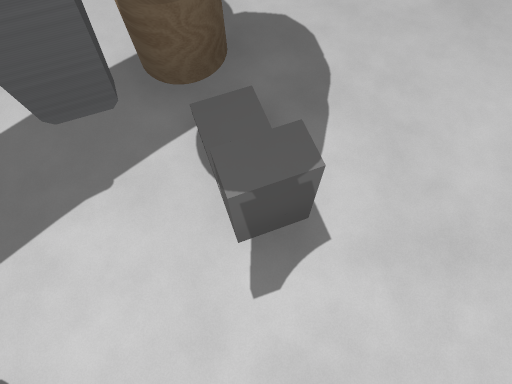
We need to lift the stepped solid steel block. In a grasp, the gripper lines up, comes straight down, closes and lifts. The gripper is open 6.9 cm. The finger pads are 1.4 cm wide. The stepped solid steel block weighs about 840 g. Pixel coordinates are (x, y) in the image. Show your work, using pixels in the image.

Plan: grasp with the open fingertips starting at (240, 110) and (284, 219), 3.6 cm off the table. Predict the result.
Way in: clear.
The fingers overlap it by 2.8 cm from their tips.
Width at the pads: 2.5 cm
Once gripped, the pads press on it head-on.
Weight: about 840 g
Center of mass: (256, 170), 1.5 cm horizontally from the middle of where it's gripped
The pads can hold that.
Answer: It's held firmly, and lifts cleanly.
